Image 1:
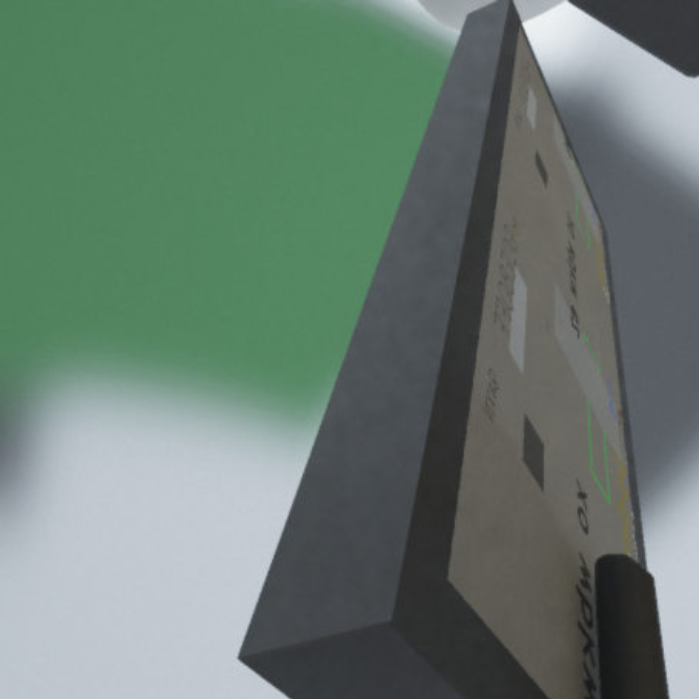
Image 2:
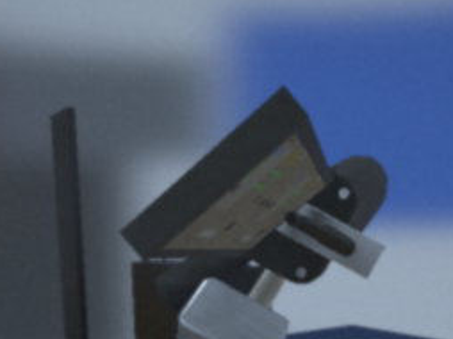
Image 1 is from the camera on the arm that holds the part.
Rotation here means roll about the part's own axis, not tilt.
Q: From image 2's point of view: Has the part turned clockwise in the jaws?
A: yes
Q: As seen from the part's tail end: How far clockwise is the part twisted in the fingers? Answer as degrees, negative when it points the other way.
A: -22
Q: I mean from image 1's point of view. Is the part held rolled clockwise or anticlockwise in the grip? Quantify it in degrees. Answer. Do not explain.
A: 22 degrees anticlockwise
